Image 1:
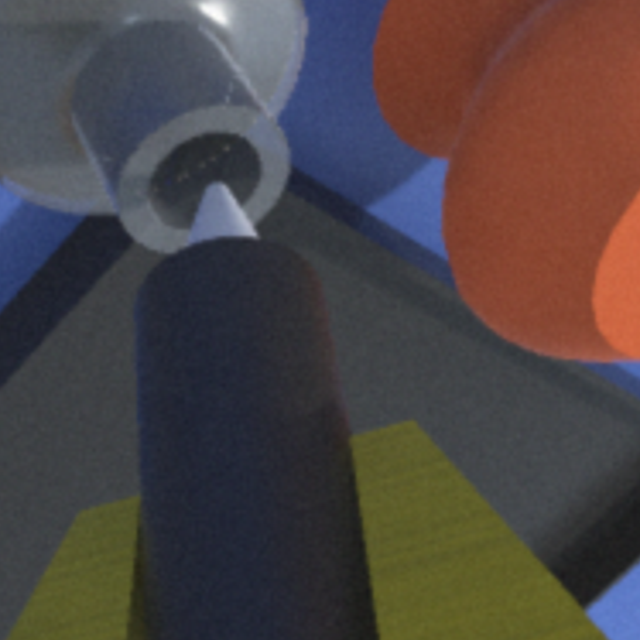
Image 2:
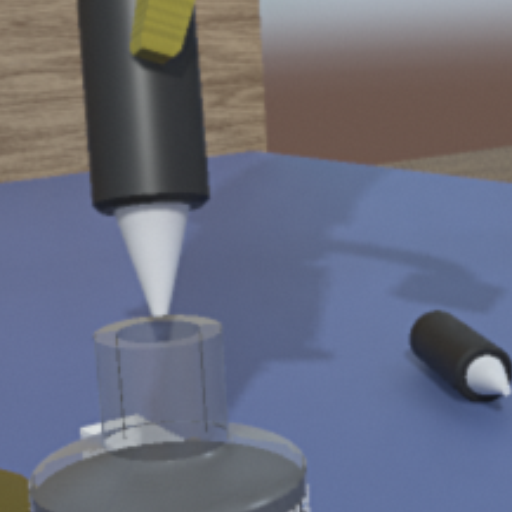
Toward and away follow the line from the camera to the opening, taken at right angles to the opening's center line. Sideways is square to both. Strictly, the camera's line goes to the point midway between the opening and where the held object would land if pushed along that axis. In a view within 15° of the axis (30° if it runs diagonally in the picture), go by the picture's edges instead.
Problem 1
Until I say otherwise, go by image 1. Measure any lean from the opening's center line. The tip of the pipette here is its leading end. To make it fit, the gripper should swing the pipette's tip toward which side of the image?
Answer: Left

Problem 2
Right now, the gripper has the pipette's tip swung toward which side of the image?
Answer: Right

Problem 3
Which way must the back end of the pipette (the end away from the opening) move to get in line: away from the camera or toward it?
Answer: Away from the camera

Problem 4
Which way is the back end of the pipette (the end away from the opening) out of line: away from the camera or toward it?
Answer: Toward it
